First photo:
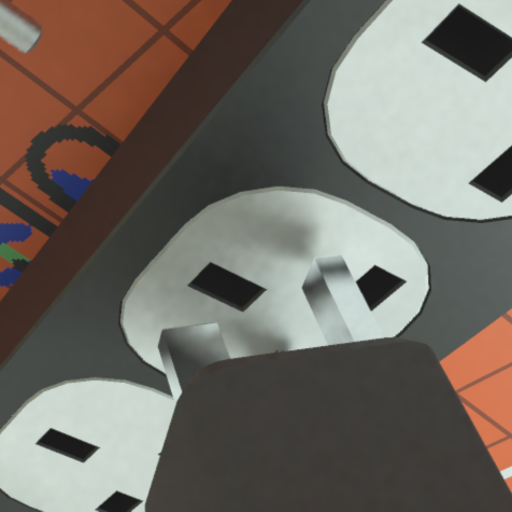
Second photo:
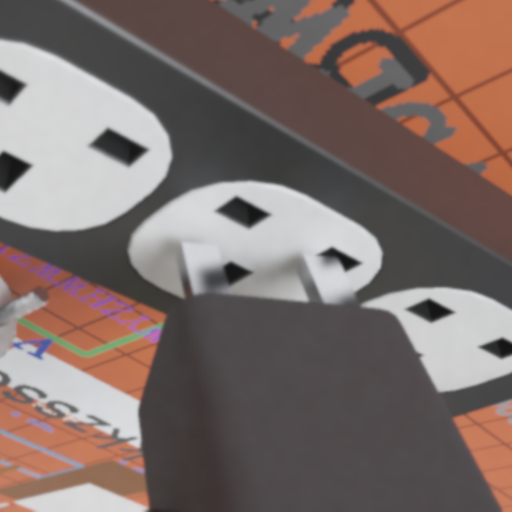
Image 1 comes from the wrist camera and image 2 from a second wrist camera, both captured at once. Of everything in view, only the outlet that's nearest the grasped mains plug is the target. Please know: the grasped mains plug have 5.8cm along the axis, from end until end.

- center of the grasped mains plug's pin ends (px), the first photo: (236, 325)
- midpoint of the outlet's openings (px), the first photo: (269, 307)
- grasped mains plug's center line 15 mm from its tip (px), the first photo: (273, 419)
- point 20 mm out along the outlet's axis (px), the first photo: (280, 423)
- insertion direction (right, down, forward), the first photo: [0.07, -0.64, 0.76]
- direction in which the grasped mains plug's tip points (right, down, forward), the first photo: [-0.22, -0.71, 0.66]
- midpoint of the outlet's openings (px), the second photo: (252, 260)
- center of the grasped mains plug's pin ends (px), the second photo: (241, 296)
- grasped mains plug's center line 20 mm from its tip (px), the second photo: (269, 384)
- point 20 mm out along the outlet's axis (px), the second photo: (258, 364)
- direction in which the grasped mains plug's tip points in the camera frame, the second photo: [-0.05, -0.53, 0.84]
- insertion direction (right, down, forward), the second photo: [0.09, -0.74, 0.66]
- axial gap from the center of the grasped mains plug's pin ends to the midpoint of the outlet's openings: 4.6 mm
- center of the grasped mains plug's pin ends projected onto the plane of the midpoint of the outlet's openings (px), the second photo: (240, 274)
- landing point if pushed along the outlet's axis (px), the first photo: (235, 301)
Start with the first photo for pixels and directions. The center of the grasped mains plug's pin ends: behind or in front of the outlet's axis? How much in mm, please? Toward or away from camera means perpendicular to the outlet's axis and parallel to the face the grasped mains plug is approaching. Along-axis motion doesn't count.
1.8 mm in front
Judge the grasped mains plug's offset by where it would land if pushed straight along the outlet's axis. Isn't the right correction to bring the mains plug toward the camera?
No
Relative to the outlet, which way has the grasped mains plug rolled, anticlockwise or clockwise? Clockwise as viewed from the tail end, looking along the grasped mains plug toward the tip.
anticlockwise
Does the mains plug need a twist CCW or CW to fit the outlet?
It needs a 25° twist CW.
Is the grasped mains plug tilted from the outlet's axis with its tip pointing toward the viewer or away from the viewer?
toward
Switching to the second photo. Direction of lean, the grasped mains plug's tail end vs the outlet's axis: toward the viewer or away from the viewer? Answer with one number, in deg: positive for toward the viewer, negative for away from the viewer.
15
